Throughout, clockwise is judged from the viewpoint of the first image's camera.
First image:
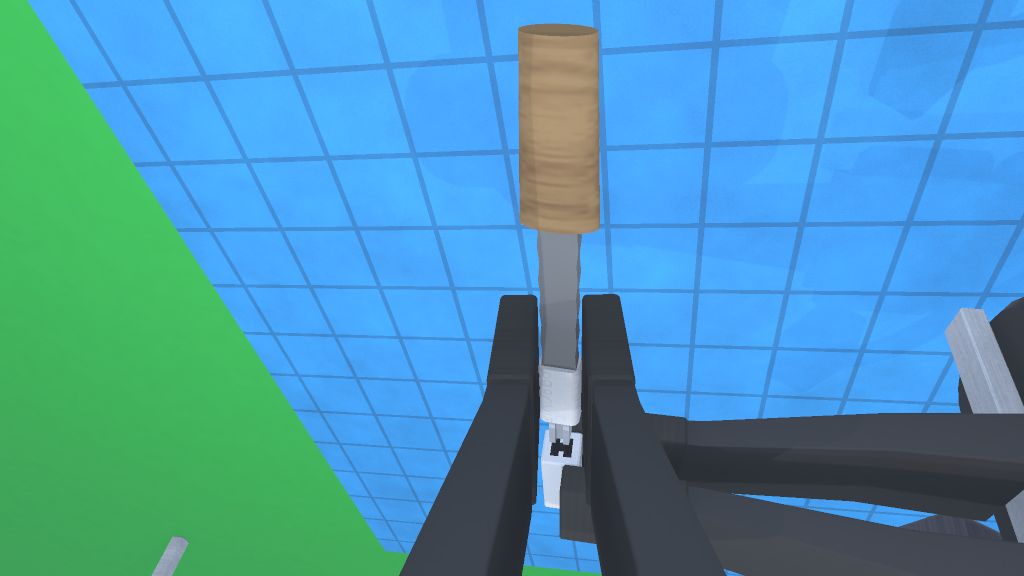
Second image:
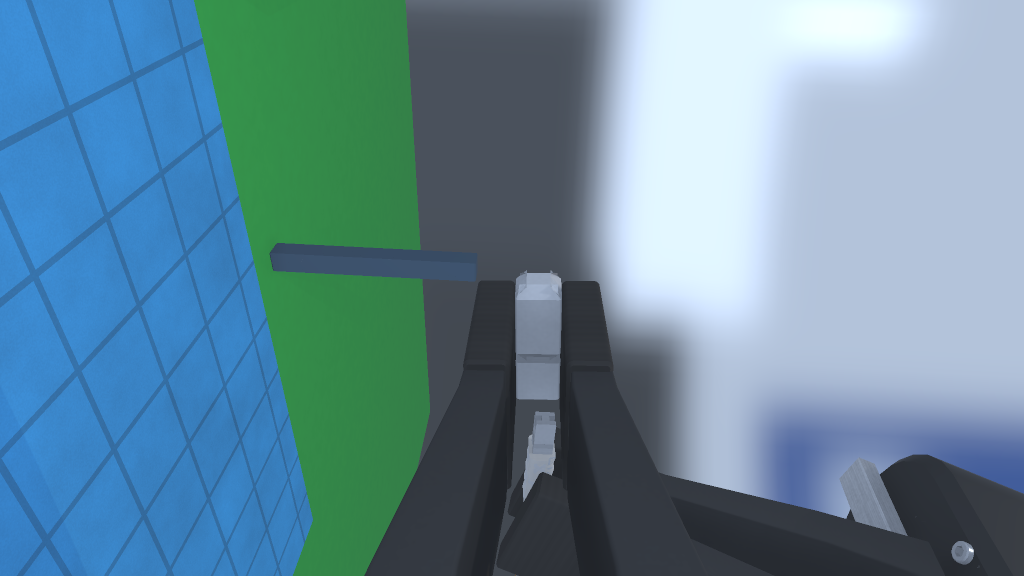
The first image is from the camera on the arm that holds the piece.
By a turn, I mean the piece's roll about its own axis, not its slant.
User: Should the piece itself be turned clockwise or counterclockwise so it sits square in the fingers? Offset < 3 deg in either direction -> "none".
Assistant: counterclockwise
